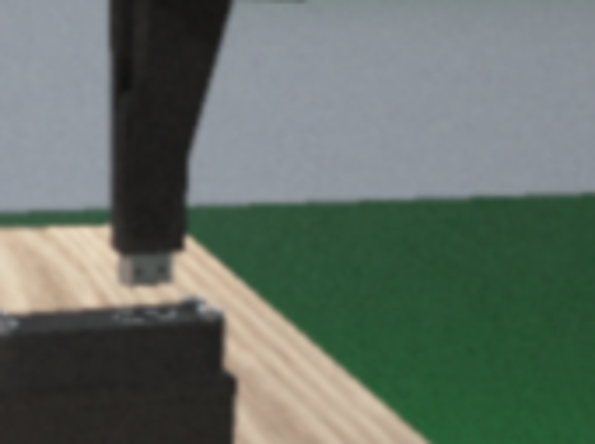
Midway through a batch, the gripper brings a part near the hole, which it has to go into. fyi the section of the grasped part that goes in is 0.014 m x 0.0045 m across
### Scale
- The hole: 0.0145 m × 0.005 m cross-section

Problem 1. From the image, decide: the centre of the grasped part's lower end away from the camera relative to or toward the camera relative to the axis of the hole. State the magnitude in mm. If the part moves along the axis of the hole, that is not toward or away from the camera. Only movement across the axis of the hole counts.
Hard to tell from this view: somewhere between 8.0 mm toward and 8.0 mm away. A closer look or another angle would help.
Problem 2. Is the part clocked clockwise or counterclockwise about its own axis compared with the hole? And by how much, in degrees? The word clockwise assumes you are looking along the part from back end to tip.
Can't tell exactly from this view: somewhere between 10 deg clockwise and 20 deg counterclockwise. I'd look again from closer, or from another side.
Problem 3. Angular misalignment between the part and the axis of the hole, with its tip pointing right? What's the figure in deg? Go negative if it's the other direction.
0
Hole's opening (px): (145, 315)
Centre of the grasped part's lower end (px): (146, 284)
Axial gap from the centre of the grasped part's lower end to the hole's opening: 8.3 mm
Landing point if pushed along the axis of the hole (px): (145, 315)
